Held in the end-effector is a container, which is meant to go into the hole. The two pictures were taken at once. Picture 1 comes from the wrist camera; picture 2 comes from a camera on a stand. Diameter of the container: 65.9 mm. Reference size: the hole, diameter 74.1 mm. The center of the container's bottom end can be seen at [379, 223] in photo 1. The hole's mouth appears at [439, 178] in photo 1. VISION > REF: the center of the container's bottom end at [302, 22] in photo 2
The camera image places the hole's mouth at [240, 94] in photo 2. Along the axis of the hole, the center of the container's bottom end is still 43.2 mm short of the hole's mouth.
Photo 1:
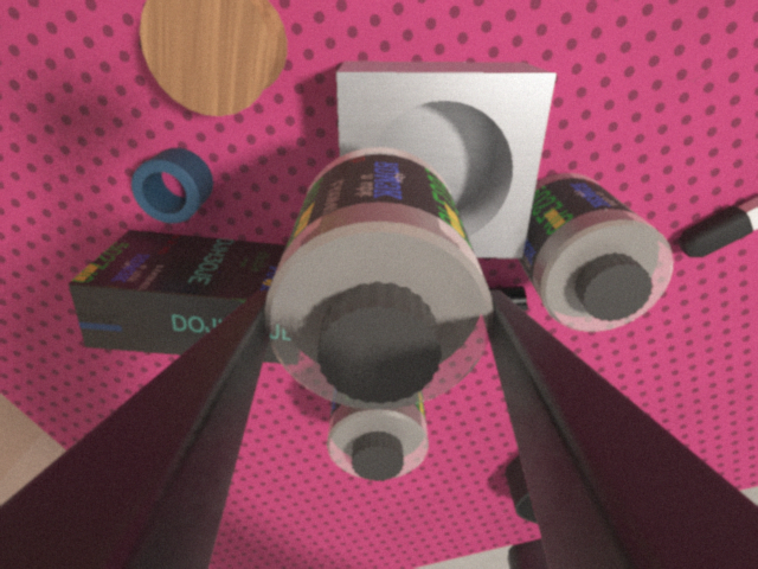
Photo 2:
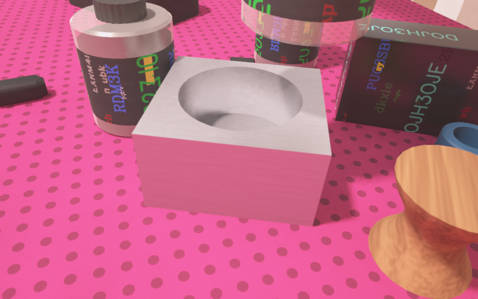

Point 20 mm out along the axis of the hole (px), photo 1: [443, 191]
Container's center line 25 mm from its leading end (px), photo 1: [379, 248]
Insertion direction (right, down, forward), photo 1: [0.00, -0.51, 0.86]
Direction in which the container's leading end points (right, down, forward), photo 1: [0.00, -0.51, 0.86]
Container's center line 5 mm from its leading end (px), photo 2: [304, 13]
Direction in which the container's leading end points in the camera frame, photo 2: [-0.04, 0.78, 0.63]
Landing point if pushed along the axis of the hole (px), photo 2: [291, 94]
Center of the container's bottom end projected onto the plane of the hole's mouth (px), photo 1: [379, 189]

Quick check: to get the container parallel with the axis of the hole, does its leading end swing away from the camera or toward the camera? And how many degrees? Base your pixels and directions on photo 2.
0°

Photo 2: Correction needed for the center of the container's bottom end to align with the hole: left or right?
Left

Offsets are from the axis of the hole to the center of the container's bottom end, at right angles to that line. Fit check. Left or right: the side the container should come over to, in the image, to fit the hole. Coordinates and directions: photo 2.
Left

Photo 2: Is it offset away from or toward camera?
Away

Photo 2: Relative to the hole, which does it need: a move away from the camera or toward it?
toward

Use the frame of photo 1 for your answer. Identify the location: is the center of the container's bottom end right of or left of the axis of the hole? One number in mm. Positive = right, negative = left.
-31
